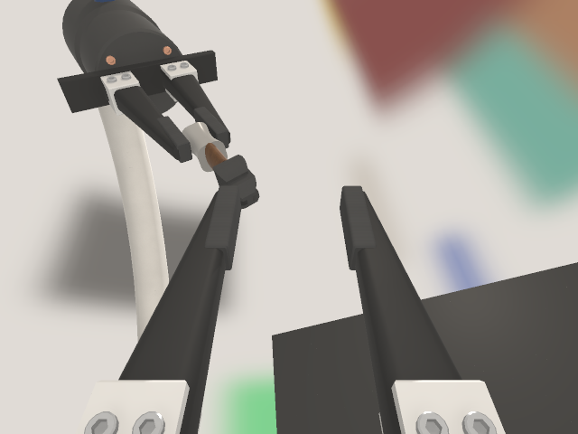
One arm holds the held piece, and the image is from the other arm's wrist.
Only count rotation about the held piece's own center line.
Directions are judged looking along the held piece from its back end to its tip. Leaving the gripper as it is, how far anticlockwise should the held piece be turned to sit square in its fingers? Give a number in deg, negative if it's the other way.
10
